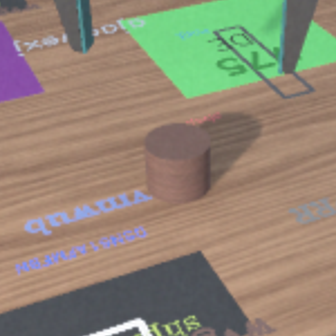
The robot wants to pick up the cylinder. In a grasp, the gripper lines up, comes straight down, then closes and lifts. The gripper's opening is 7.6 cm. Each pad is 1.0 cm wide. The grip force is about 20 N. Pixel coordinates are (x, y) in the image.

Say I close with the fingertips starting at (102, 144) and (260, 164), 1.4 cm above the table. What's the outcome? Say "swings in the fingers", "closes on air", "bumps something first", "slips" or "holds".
holds
